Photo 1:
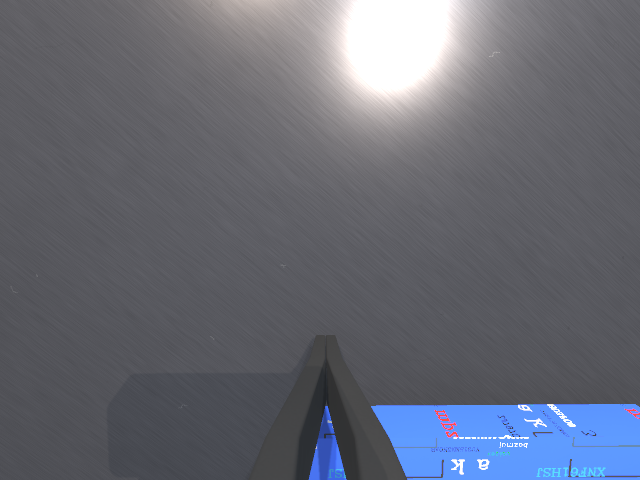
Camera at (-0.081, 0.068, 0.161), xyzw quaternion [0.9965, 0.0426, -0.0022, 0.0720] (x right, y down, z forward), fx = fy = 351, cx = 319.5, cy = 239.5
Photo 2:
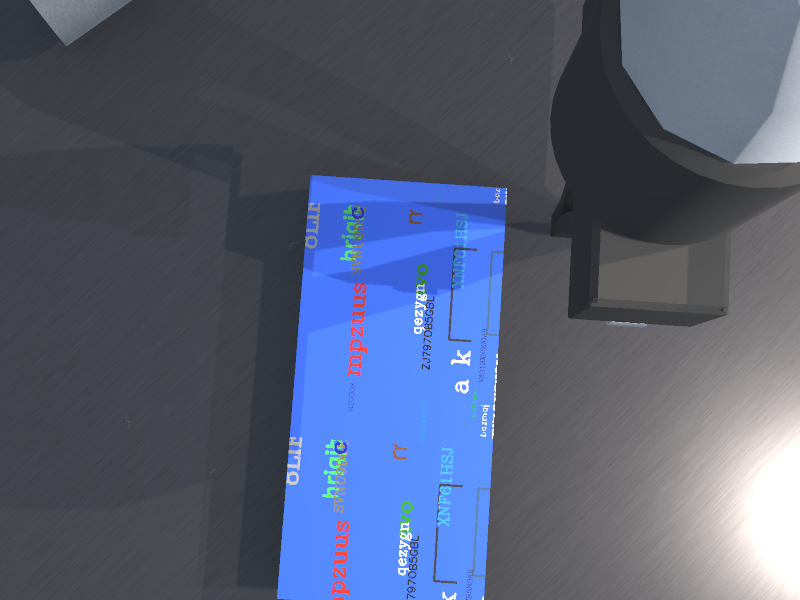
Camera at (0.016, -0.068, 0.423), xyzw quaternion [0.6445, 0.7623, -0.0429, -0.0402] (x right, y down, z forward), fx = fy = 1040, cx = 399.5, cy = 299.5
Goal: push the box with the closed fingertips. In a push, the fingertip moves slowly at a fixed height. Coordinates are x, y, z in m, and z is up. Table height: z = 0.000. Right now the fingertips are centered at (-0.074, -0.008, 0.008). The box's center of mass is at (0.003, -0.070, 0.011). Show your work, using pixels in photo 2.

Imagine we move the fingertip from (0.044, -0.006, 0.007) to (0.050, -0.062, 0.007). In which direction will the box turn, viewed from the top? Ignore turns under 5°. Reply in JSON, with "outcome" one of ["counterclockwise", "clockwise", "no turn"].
Center of mass: (394, 389)
Path: (537, 519) to (393, 509)
Looking along the push, its line passes 0.047 m left of the center of mass.
Pushing on the left turns it clockwise.
Answer: {"outcome": "clockwise"}
